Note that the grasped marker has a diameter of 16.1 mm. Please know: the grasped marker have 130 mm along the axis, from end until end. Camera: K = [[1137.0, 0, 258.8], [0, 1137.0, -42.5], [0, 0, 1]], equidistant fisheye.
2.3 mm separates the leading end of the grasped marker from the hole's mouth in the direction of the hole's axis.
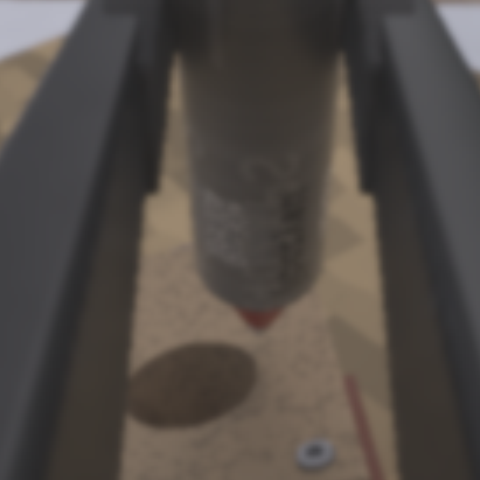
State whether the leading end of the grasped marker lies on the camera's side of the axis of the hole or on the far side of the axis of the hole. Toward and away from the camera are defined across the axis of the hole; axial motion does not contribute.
Far side
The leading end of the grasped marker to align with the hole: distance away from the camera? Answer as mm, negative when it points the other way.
-4.0
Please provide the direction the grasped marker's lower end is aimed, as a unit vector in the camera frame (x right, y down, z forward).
[0.00, 0.72, 0.70]
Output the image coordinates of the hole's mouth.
x=189, y=383
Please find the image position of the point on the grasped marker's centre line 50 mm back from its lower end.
x=259, y=109
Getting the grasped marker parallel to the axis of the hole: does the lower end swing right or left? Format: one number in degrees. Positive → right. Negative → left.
6
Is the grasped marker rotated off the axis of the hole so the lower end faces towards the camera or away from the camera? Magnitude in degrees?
Away, 29°
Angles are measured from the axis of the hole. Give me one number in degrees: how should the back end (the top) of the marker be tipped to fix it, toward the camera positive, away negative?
-29°
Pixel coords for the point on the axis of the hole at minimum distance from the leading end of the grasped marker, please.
x=185, y=370
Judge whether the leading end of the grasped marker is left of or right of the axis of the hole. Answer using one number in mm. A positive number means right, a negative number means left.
11.2
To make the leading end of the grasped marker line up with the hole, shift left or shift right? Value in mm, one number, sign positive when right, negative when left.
-11.2
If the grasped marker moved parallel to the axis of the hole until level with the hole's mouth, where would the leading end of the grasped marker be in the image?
x=262, y=344
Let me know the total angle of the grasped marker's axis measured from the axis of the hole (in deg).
29°
